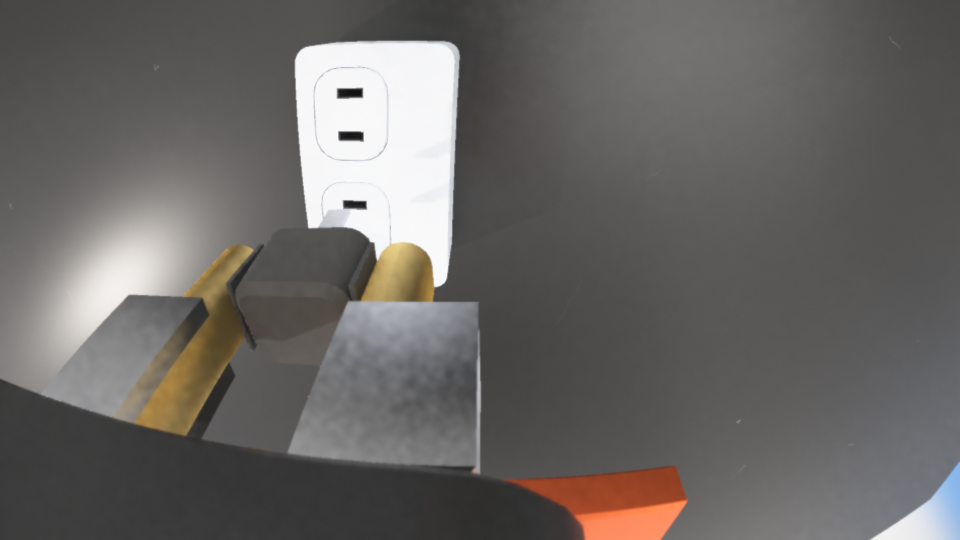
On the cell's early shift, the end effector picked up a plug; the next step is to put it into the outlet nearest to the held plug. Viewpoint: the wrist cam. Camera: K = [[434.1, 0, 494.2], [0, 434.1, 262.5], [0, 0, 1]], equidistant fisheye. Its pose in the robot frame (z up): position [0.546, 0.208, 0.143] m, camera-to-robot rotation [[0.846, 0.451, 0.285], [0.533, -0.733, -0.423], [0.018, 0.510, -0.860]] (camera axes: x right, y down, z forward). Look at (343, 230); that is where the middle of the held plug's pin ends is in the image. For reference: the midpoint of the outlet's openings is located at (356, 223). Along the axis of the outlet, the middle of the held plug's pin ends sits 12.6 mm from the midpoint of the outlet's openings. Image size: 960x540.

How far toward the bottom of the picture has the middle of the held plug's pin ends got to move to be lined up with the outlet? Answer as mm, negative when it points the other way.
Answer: 4.0
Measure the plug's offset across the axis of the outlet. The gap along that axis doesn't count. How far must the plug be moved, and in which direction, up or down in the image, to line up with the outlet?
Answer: 4.0 mm down
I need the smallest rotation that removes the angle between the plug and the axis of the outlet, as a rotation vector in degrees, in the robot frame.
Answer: [-5, -3, 0]
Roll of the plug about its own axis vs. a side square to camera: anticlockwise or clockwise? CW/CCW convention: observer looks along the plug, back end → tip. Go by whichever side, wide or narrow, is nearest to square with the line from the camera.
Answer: anticlockwise
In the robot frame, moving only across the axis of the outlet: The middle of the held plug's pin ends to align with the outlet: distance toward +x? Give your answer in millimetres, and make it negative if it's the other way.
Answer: 1.9
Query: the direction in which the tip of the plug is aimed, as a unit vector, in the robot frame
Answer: [-0.05, 0.09, -0.99]
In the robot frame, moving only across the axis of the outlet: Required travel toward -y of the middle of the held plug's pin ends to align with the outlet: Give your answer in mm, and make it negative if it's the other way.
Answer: 3.5
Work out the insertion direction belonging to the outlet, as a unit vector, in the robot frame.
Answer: [0.00, 0.00, -1.00]
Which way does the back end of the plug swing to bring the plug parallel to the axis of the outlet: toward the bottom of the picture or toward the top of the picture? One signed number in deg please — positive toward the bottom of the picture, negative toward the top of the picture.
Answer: -6
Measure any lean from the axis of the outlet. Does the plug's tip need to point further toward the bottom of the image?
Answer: Yes
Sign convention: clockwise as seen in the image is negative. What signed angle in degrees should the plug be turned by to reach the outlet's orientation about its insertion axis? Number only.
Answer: -4
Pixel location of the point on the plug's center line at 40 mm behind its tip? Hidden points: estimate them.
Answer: (297, 330)
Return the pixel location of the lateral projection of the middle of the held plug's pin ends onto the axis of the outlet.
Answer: (345, 242)
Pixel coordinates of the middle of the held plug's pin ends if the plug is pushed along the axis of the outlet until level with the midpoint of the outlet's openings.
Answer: (355, 212)
